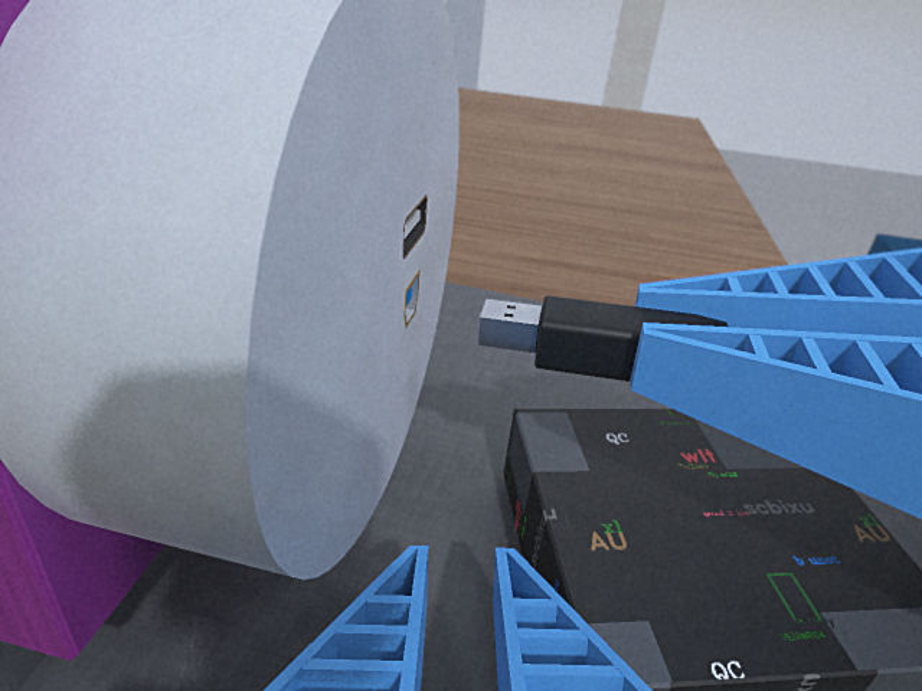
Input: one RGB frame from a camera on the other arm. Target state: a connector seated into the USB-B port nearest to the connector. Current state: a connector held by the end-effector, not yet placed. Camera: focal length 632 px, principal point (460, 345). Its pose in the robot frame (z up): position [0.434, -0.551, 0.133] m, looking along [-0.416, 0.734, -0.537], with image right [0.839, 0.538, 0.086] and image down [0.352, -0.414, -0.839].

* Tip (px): (481, 323)
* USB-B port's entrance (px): (411, 300)
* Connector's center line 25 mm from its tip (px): (604, 339)
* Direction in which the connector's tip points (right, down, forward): [-0.98, -0.14, 0.15]
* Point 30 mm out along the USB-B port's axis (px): (552, 326)
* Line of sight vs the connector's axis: 83 deg
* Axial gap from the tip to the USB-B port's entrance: 1.56 cm
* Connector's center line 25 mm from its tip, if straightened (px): (603, 346)
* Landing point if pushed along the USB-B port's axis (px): (408, 309)
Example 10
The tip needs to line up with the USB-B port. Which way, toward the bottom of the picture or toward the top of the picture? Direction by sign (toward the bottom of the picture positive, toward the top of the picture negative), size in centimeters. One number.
-0.20
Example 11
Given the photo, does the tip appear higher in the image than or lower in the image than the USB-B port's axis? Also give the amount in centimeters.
Lower, 0.20 cm
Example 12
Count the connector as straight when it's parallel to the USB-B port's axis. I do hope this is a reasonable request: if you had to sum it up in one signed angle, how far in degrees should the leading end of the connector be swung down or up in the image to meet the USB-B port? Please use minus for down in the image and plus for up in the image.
+3°
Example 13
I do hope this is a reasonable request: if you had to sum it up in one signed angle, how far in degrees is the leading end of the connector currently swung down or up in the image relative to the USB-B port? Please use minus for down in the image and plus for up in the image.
-3°
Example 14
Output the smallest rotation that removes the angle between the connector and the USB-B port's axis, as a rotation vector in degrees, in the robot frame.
[-1, 3, -1]
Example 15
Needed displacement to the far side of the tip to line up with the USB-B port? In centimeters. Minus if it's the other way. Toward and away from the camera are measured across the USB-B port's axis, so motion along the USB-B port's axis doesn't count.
0.13
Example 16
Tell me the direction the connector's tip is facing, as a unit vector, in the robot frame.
[-0.93, -0.36, -0.05]
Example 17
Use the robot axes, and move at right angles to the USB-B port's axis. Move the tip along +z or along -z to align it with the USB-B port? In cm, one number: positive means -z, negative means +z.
-0.11
